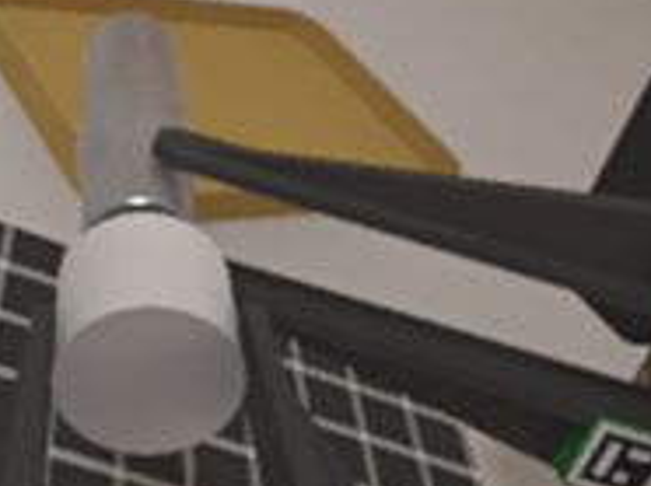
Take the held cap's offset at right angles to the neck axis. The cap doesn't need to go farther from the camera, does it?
Yes, it does.
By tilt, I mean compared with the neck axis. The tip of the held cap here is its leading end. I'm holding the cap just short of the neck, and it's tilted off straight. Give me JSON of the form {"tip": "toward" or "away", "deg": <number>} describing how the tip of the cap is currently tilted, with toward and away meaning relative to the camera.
{"tip": "toward", "deg": 4}
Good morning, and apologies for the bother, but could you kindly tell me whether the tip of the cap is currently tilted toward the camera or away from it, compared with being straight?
Toward
